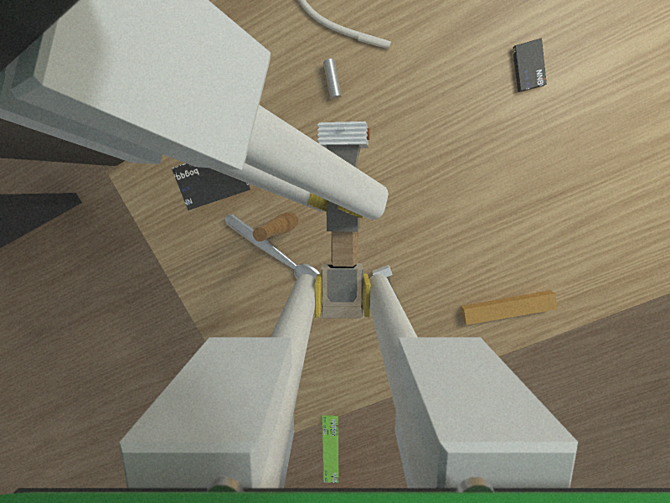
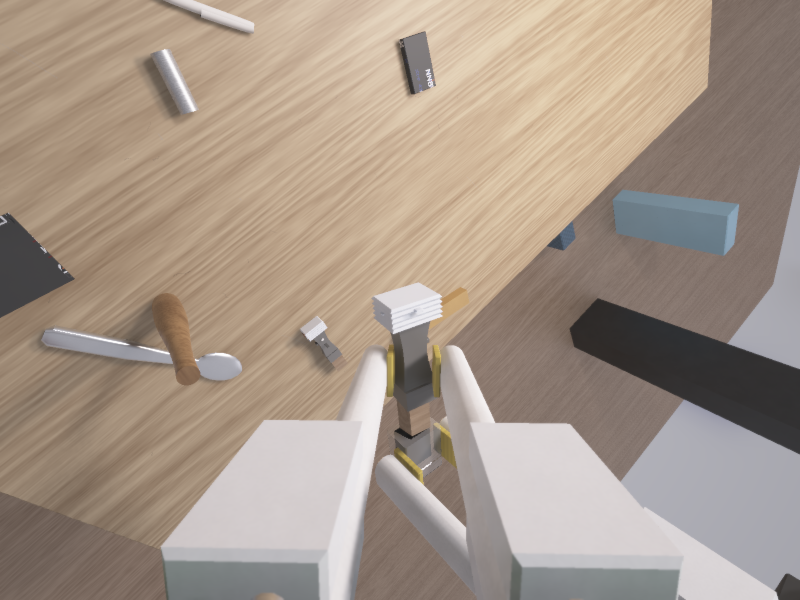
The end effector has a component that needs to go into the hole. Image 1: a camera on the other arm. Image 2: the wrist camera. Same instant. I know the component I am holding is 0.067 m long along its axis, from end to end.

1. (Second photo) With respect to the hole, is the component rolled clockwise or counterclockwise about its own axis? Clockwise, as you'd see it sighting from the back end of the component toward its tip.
Clockwise
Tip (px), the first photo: x=343, y=264
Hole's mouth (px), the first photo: x=342, y=266
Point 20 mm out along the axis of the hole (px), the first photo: x=342, y=227
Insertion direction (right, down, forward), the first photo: [0.00, 0.98, 0.20]
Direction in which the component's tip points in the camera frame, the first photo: [0.00, 0.98, 0.20]
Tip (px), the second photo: x=416, y=426
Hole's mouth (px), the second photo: x=413, y=427
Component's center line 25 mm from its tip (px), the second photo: x=413, y=382
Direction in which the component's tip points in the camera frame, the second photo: [0.08, 0.89, 0.45]
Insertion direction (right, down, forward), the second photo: [0.08, 0.89, 0.45]
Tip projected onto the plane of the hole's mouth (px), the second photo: x=417, y=428
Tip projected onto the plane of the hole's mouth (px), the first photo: x=343, y=266
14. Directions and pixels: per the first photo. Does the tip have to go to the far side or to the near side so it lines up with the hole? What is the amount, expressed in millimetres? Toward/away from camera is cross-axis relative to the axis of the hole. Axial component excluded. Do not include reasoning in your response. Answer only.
1.5 mm to the far side
